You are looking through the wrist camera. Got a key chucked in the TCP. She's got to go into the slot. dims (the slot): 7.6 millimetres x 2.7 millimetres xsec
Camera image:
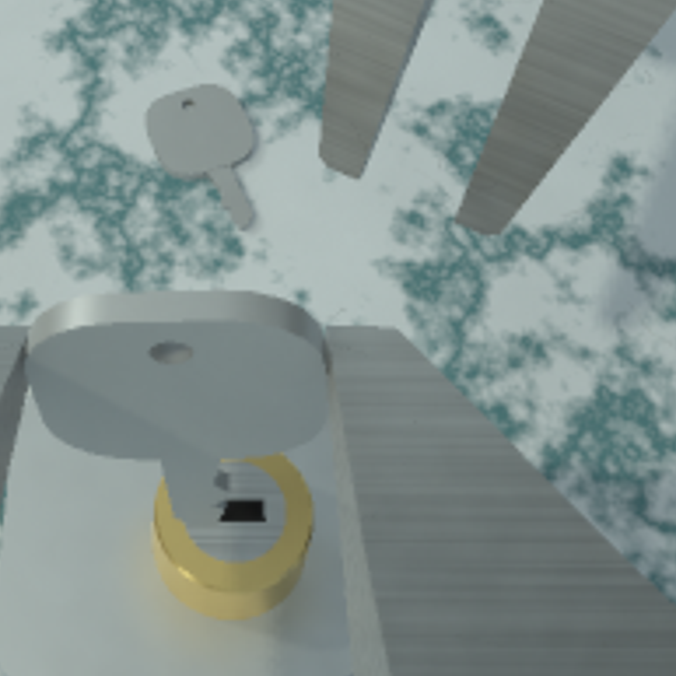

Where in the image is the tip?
(207, 518)
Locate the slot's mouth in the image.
(234, 510)
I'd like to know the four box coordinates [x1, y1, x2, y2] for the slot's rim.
[203, 499, 265, 521]
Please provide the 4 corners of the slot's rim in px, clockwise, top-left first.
(203, 499), (264, 499), (265, 521), (203, 521)
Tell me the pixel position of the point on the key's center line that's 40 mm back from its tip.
(173, 344)
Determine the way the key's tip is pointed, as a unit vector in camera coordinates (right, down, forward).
[0.07, 0.67, 0.74]
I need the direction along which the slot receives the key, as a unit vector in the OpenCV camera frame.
[-0.06, 0.68, 0.73]
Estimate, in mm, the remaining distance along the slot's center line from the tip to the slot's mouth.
12.5 mm
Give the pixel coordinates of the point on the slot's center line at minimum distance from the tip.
(240, 466)
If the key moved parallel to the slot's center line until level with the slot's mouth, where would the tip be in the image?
(202, 561)
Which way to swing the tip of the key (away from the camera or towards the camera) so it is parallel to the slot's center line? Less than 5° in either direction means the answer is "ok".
ok
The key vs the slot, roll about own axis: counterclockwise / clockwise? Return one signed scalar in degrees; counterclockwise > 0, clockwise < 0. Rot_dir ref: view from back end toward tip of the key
-2
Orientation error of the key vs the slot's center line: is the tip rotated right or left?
Right
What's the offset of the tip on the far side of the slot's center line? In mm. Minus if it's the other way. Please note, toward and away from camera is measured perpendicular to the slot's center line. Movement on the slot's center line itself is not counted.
-6.8
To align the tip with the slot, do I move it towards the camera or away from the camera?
Away
